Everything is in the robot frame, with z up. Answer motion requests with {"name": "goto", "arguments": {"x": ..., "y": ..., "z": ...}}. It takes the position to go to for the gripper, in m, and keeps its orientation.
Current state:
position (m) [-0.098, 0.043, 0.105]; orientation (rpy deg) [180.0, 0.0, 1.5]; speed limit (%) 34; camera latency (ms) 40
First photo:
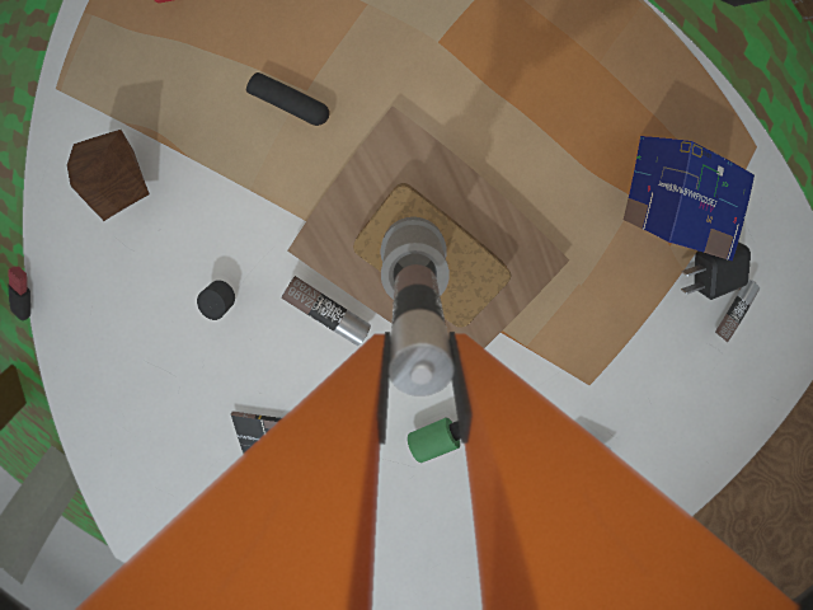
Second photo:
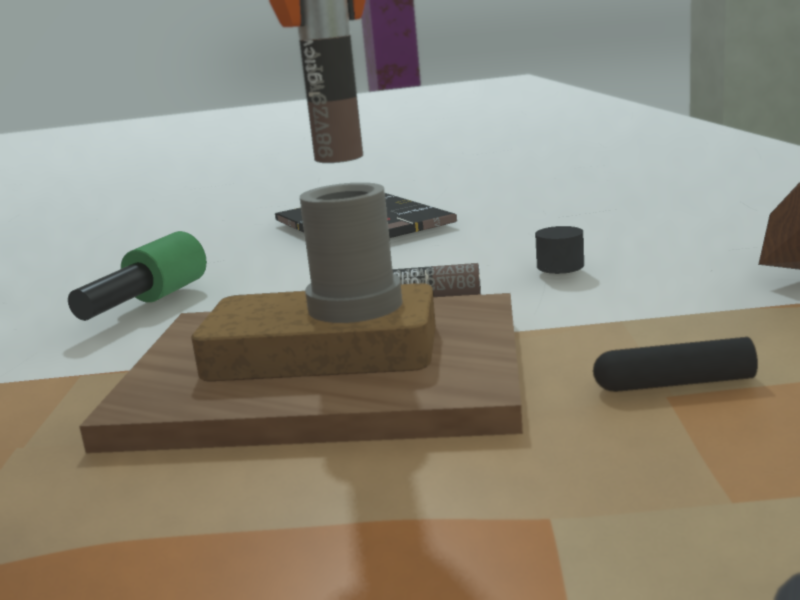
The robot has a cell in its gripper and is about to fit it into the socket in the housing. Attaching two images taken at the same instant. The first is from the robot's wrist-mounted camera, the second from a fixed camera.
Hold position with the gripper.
{"name": "goto", "arguments": {"x": -0.098, "y": 0.043, "z": 0.105}}
